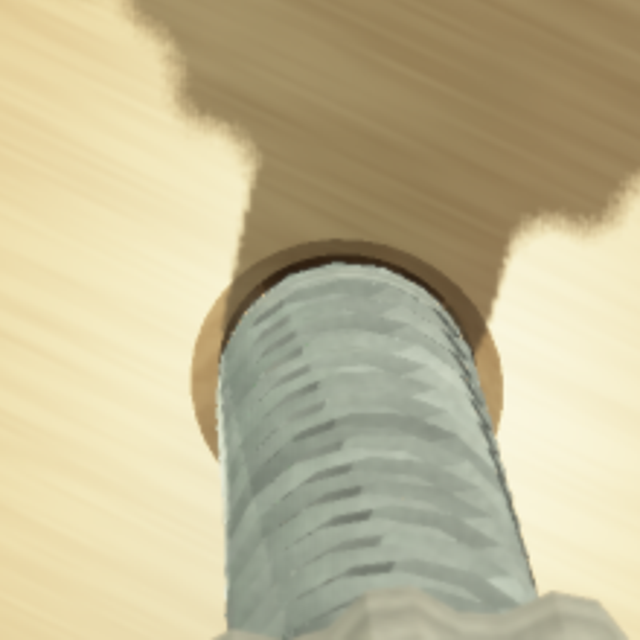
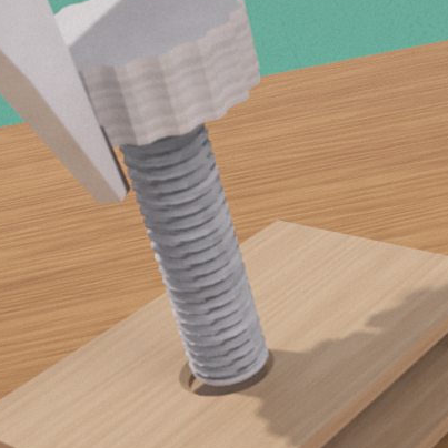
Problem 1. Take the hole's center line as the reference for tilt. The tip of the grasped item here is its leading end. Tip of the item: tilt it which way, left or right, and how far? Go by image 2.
3° to the left
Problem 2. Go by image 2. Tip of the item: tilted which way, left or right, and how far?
3° to the right
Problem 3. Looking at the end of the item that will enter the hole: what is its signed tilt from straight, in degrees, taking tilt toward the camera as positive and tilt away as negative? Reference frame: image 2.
-5°
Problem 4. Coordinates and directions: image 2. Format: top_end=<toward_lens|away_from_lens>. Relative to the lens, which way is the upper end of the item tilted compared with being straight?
top_end=toward_lens
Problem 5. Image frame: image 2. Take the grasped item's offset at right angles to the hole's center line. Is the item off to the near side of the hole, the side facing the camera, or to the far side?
near
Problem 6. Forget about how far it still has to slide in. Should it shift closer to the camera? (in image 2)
No
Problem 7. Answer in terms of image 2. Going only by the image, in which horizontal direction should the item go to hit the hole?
Leftward
